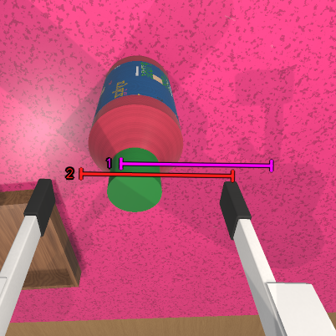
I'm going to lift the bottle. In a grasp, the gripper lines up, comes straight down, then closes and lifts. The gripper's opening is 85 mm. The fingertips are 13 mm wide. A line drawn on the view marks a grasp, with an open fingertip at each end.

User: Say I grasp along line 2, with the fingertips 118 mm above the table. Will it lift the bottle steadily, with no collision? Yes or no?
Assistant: Yes
